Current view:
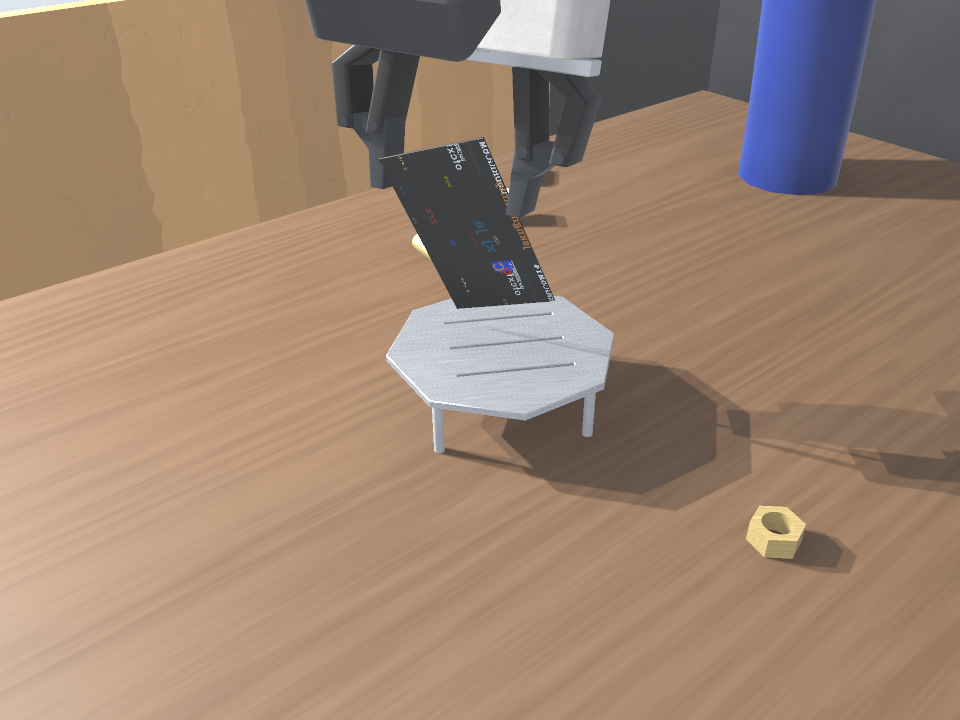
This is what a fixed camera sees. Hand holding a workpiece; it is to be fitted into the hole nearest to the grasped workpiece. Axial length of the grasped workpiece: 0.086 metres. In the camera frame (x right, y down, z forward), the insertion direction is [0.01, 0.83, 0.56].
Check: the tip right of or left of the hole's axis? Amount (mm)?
Left, 1.4 mm
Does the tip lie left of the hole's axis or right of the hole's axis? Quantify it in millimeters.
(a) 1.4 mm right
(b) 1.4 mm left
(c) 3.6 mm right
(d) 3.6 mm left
b
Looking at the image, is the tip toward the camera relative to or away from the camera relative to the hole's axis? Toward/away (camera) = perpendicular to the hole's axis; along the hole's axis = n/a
Away
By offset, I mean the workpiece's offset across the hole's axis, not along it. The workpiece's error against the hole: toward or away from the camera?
Away
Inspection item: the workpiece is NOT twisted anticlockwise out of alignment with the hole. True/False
True
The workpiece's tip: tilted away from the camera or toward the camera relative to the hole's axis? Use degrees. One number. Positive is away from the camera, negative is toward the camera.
4
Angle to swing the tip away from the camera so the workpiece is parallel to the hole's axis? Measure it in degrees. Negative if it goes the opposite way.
-4
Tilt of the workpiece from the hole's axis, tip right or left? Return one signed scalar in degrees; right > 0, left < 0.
22
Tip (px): (504, 304)
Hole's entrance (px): (507, 342)
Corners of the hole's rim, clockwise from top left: (451, 346), (561, 336), (561, 338), (452, 348)
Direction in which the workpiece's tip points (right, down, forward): [0.39, 0.73, 0.57]
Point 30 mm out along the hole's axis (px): (507, 288)
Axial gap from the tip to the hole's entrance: 17.4 mm
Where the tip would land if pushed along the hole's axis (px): (504, 335)
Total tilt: 22 degrees
